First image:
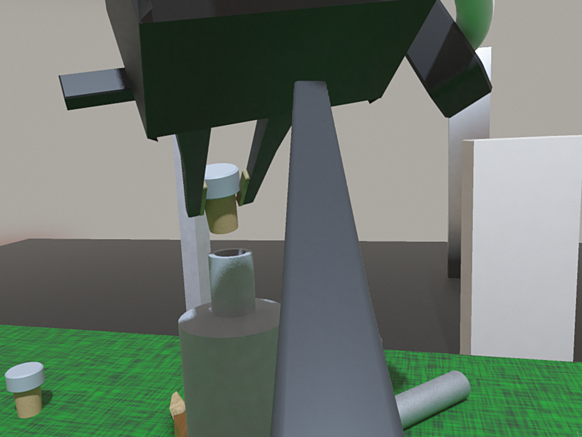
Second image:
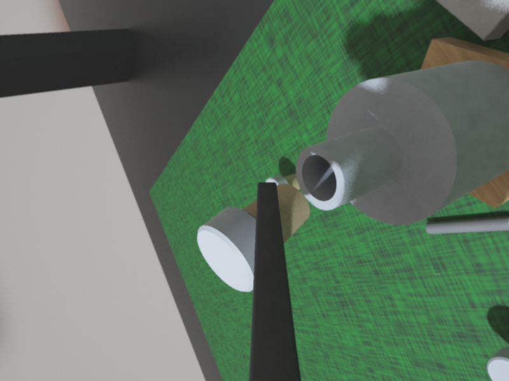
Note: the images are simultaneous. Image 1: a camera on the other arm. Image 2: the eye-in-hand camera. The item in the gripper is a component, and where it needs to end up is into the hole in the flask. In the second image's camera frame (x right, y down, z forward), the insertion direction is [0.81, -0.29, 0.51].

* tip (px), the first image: (223, 228)
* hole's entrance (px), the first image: (230, 252)
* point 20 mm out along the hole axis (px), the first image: (228, 216)
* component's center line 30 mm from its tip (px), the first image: (215, 174)
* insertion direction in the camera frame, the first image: [0.04, 0.99, 0.15]
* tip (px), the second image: (291, 202)
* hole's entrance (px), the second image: (318, 178)
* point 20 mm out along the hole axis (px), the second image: (275, 194)
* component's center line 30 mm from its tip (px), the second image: (228, 255)
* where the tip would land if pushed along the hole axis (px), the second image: (321, 190)
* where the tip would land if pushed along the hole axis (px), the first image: (225, 254)
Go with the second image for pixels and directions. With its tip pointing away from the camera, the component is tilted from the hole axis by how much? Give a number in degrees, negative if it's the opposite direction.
2
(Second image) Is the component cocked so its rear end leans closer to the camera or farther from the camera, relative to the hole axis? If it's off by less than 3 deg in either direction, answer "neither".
neither
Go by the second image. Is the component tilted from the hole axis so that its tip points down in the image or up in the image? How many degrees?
up, 15 deg
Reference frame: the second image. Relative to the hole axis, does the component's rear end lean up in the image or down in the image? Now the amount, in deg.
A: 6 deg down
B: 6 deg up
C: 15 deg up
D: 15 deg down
D
